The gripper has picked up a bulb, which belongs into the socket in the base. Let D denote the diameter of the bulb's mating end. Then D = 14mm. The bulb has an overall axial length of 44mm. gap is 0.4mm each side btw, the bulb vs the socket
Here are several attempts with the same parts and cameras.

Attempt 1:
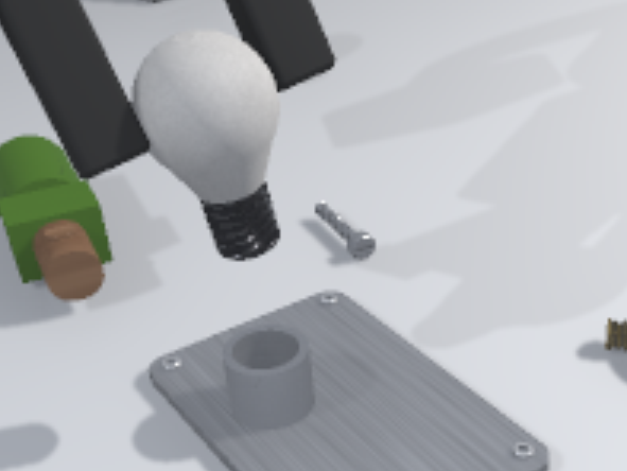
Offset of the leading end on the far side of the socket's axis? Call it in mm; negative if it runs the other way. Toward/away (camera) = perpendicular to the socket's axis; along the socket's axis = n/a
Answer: 4.9

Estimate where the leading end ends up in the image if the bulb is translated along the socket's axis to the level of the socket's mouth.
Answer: [262, 336]

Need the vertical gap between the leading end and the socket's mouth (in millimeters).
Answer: 23.9 mm

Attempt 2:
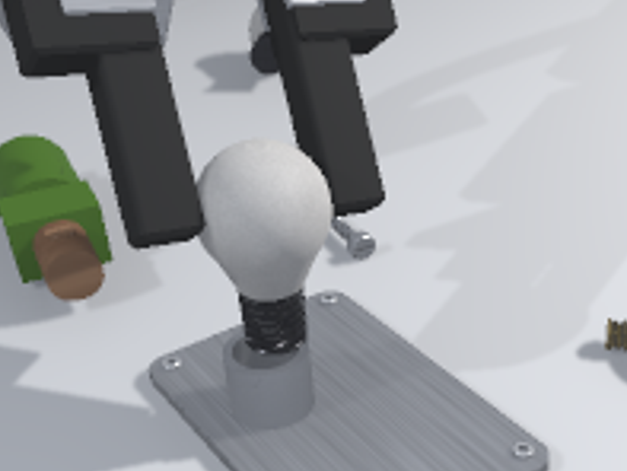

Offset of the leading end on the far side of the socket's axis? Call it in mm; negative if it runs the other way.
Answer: -1.2

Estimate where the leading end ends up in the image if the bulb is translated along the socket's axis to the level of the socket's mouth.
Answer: [278, 350]

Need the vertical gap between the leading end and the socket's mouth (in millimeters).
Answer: 3.4 mm

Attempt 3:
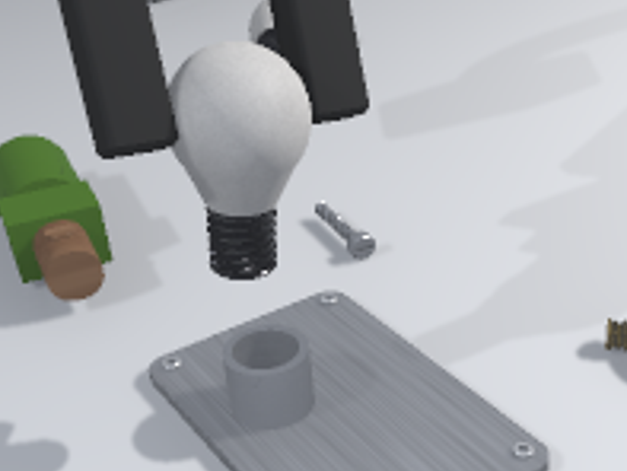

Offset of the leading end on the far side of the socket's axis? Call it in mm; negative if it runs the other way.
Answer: -1.2

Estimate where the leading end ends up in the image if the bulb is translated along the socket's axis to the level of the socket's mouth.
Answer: [256, 353]

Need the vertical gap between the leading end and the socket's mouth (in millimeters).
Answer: 22.0 mm

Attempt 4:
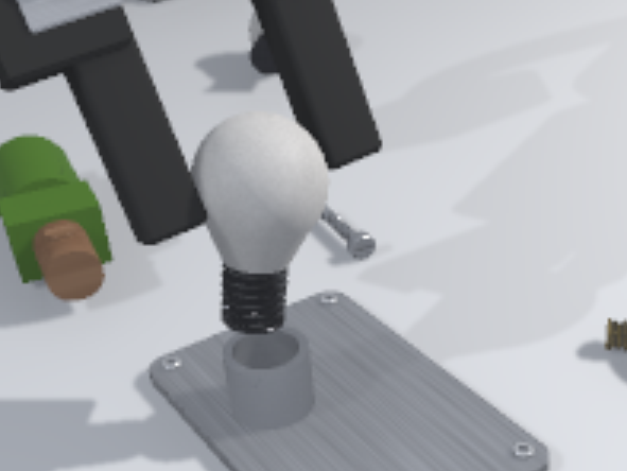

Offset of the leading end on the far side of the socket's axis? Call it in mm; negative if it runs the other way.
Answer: 0.4

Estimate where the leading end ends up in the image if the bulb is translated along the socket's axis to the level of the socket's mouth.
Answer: [256, 349]

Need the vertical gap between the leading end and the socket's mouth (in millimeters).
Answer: 7.4 mm

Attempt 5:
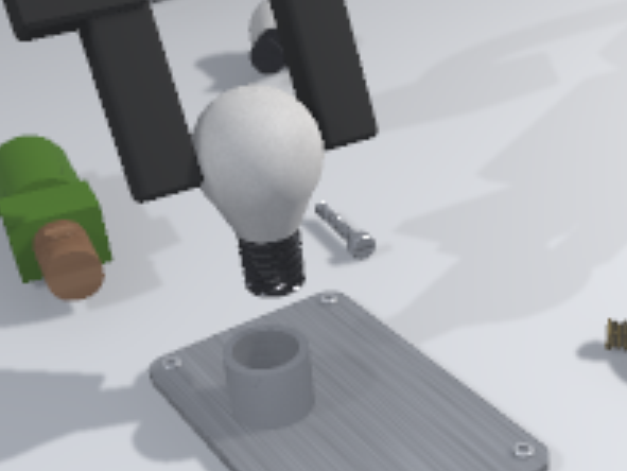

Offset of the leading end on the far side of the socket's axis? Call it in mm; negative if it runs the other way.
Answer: 13.1

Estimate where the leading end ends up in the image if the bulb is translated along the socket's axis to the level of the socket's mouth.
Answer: [279, 314]

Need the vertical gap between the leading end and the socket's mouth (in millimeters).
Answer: 8.5 mm
